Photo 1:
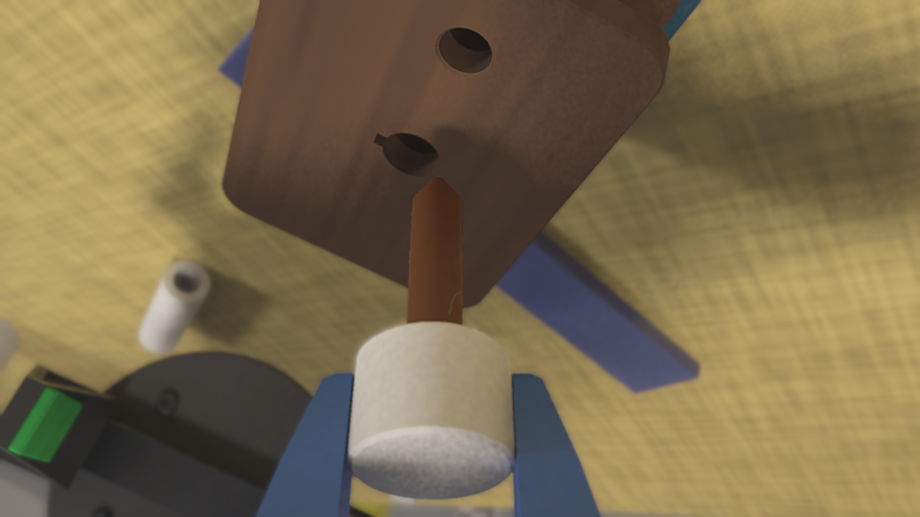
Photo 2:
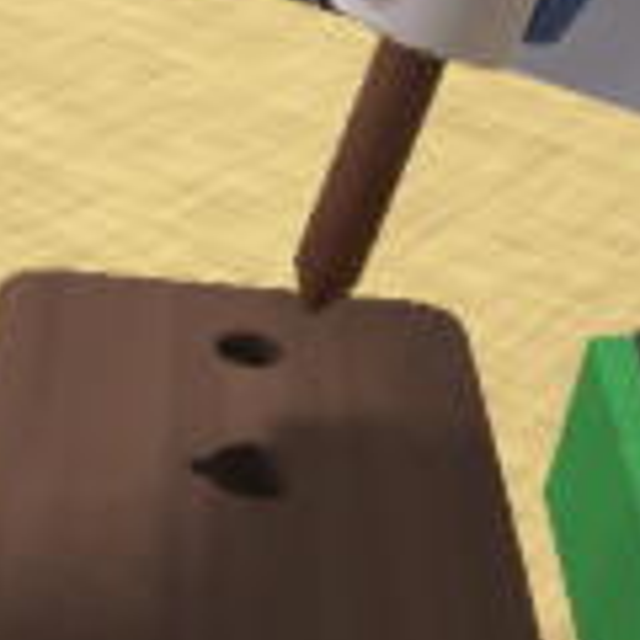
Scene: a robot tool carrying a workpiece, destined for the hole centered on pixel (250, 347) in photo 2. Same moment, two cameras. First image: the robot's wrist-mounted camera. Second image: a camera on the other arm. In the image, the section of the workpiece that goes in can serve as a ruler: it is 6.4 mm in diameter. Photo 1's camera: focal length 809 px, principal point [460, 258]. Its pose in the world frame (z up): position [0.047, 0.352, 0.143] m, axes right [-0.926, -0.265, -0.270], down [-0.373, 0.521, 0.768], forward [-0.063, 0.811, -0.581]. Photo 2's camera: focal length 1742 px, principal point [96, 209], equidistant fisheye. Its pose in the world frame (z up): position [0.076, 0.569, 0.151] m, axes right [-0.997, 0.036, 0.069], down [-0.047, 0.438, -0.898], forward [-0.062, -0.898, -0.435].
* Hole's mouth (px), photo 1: [464, 53]
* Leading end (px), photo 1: [437, 182]
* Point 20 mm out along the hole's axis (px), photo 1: [416, 164]
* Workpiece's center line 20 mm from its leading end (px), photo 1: [434, 308]
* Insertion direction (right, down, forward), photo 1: [0.27, -0.77, 0.58]
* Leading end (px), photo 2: [310, 308]
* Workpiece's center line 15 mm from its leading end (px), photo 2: [370, 159]
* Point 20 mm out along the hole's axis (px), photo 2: [273, 164]
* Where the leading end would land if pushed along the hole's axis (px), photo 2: [295, 412]
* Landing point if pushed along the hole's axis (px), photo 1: [461, 124]
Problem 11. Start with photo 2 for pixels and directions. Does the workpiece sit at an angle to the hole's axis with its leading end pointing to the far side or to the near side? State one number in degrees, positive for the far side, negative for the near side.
-8.5
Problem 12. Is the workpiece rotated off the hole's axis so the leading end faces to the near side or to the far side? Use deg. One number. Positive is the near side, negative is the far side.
+8.5
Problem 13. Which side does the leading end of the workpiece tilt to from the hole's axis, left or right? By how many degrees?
13.3 degrees left
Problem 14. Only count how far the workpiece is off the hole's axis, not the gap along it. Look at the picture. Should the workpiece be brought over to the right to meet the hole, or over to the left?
left
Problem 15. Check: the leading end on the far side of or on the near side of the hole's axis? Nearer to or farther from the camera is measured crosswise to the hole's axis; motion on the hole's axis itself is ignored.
Near side
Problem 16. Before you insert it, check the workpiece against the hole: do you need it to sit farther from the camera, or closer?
Farther
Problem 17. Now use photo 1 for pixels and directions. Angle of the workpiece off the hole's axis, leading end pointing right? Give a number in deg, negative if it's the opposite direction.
-14.6
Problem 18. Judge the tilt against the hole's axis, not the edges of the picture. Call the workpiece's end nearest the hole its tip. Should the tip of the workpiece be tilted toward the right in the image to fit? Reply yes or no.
yes
